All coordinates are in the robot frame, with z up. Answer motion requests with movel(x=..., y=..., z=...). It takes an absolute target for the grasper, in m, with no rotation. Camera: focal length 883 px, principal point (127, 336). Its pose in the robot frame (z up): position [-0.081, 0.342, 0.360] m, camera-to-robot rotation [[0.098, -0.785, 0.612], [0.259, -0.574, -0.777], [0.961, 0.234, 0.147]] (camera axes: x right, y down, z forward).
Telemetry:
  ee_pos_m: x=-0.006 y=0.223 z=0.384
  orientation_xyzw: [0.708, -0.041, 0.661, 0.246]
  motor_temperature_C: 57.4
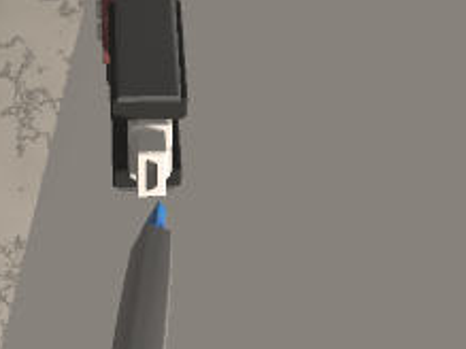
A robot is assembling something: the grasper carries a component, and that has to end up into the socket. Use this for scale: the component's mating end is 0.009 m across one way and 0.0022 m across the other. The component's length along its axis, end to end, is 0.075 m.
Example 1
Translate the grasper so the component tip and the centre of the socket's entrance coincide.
movel(x=0.023, y=0.208, z=0.385)
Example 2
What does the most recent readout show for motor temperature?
57.4 C
